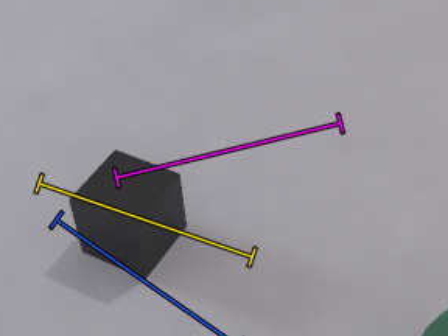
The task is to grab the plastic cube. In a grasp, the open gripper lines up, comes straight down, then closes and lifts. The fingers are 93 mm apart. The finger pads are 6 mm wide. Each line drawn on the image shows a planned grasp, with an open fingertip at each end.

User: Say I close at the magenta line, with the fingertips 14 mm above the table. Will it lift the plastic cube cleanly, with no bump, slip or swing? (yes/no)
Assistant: no
